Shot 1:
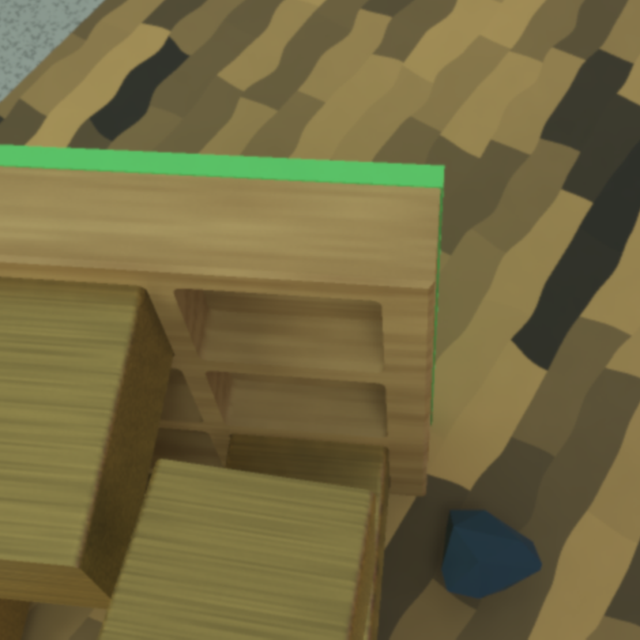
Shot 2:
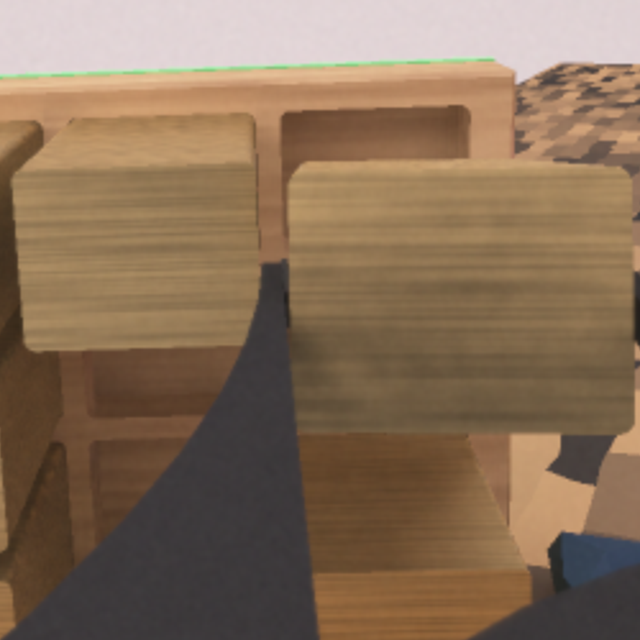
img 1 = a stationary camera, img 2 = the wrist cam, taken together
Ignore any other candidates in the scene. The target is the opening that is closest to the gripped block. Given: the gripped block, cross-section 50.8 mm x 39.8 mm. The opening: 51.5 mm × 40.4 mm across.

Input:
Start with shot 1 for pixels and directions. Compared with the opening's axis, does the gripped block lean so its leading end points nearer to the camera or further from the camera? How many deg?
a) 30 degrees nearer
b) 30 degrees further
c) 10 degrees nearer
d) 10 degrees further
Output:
d
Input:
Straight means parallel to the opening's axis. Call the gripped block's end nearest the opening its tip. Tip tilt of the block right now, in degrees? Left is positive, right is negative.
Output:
-5°
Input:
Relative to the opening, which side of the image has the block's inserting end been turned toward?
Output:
Right
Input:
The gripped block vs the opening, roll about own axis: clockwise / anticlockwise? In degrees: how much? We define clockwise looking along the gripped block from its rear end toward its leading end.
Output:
clockwise, 1 degree
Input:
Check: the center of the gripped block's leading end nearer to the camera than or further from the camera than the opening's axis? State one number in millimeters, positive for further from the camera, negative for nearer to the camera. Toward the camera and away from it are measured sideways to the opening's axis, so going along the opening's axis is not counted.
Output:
5.0
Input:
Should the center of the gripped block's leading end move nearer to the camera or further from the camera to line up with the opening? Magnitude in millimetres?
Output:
nearer, 5.0 mm
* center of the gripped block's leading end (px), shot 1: (269,516)
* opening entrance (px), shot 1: (283,332)
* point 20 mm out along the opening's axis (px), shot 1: (273,404)
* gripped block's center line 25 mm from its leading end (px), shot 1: (245,618)
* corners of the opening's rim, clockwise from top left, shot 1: (171,287), (381,301), (384,373), (199,360)
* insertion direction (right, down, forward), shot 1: [0.11, -0.84, 0.53]
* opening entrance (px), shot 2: (375,181)
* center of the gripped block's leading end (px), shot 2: (409,246)
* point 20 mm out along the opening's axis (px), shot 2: (385,197)
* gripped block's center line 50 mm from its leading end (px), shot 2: (434,273)
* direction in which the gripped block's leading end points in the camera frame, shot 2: [0.08, -0.01, 1.00]
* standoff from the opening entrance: 46.2 mm
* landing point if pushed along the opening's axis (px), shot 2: (383,200)
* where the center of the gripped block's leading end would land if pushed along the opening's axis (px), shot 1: (294,342)
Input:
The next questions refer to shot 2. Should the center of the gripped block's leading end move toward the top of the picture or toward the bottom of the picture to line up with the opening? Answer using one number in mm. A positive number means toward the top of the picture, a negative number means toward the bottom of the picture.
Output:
5.3
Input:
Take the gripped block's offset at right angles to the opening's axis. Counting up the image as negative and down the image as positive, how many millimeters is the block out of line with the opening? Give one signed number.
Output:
+5.3 mm
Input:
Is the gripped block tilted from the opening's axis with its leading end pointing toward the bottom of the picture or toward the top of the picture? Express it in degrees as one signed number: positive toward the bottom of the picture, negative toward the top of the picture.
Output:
10
